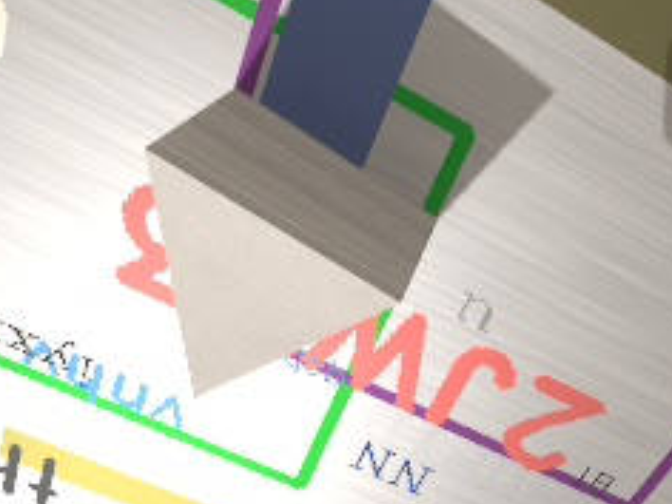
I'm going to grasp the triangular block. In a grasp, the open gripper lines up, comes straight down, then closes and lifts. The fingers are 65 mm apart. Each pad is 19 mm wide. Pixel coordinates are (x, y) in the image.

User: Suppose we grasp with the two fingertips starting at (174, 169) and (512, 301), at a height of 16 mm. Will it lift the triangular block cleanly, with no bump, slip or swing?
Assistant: Yes.
